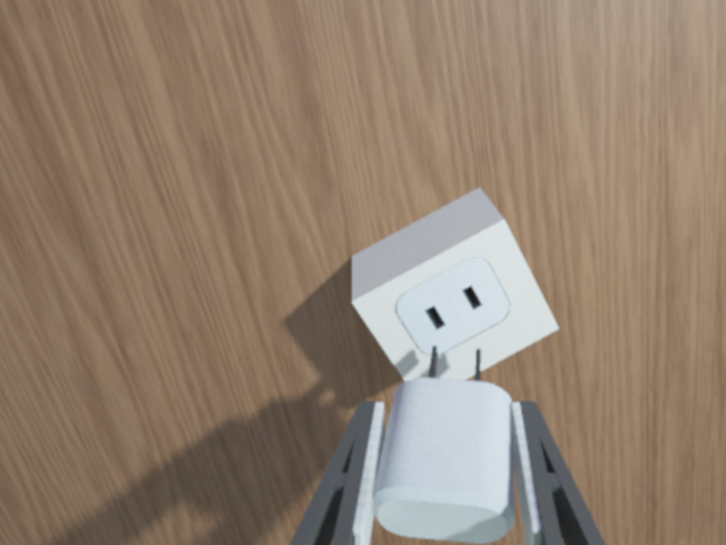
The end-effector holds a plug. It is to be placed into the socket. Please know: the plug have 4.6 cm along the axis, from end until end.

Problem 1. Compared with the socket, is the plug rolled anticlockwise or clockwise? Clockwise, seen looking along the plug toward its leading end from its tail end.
Clockwise
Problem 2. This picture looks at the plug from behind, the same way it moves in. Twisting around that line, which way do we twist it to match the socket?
Counterclockwise.
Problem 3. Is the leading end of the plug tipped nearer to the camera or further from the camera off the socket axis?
Nearer
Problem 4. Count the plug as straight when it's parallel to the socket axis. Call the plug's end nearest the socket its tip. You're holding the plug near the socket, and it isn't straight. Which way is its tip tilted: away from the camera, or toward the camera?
toward
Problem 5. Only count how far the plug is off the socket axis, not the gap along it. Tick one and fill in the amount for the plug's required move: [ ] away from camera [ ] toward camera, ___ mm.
Toward camera, 9.9 mm
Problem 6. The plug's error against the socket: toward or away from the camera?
Away
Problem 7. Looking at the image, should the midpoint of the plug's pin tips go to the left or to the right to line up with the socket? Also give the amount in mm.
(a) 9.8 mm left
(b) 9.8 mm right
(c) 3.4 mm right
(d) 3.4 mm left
c
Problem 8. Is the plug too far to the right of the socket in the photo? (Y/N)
N
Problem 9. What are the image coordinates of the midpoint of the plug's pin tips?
(456, 353)
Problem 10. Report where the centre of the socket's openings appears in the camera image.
(453, 307)
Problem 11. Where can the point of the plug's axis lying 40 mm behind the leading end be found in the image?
(444, 494)
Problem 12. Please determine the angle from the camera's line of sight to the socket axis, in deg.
33.2 deg
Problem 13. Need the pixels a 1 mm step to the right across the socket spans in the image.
3.3
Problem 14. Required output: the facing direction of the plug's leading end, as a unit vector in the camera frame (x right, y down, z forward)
[0.09, -0.49, 0.87]
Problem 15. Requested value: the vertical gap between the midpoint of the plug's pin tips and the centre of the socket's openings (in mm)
7.9 mm
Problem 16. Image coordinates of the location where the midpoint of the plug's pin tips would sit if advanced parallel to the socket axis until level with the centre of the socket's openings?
(451, 337)
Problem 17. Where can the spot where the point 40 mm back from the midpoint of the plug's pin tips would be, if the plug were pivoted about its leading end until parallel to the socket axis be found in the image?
(491, 465)
